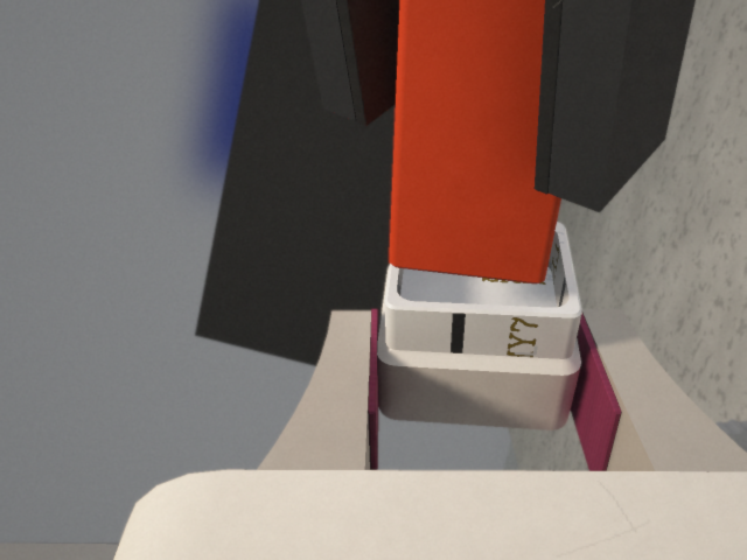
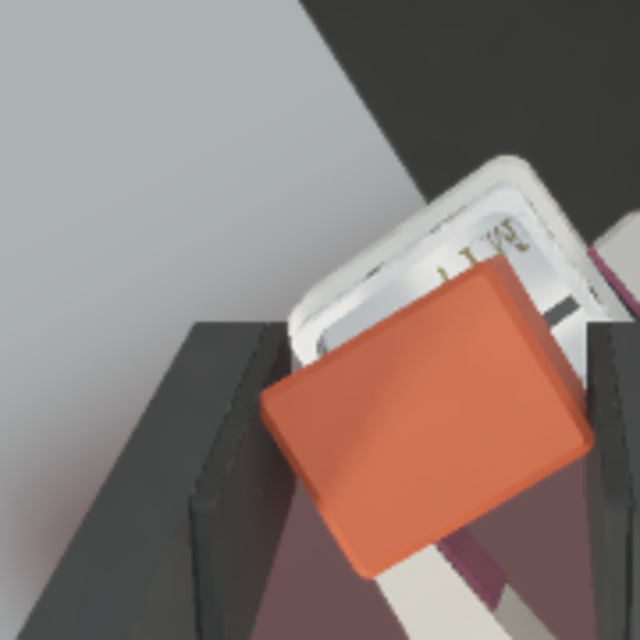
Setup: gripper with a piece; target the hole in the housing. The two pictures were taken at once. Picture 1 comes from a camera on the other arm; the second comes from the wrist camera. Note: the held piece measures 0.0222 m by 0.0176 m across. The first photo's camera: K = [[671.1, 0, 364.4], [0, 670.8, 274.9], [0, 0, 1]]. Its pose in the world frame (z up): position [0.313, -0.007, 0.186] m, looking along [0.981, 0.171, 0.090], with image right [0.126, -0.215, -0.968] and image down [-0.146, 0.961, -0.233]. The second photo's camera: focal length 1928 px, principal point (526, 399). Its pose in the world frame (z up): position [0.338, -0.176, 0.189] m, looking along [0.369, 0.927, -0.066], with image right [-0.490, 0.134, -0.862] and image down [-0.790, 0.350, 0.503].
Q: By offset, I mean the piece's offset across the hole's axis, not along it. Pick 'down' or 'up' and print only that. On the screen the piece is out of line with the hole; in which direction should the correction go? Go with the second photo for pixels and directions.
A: up
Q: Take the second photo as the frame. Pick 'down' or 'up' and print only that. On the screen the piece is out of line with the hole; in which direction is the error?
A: down
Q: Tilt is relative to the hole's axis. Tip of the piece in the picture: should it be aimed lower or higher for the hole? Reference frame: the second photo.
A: higher
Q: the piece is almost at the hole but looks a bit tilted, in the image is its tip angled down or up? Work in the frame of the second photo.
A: its tip is angled down.
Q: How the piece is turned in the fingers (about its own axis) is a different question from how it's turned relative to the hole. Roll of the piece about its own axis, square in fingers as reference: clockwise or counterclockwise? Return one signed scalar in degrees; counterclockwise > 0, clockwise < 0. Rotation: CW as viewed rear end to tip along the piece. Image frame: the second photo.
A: 31
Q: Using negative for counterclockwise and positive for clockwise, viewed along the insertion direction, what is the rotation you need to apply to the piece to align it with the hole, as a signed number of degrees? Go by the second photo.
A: -4°
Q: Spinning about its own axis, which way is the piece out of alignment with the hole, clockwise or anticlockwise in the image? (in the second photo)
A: It's out clockwise.
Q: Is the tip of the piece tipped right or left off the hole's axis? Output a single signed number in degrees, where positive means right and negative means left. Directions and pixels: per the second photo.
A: 1
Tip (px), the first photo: (468, 247)
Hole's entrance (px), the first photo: (480, 260)
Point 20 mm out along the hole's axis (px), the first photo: (490, 146)
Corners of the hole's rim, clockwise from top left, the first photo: (404, 220), (556, 225), (571, 308), (395, 300)
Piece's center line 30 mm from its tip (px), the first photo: (492, 47)
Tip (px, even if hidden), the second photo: (453, 380)
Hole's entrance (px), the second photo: (463, 352)
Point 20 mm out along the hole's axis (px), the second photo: (457, 388)
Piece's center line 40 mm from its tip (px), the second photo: (425, 420)
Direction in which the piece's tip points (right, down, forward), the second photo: [0.02, -0.09, 1.00]
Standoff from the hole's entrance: 3.5 mm
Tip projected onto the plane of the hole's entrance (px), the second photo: (454, 374)
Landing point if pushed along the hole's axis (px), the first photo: (467, 265)
